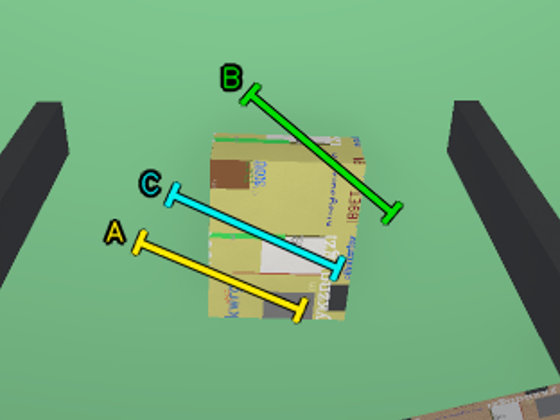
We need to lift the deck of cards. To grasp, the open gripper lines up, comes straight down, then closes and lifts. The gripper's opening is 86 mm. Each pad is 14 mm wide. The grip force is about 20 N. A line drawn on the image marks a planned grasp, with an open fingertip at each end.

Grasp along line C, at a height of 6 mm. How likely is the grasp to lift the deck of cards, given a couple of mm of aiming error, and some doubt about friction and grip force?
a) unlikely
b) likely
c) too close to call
a
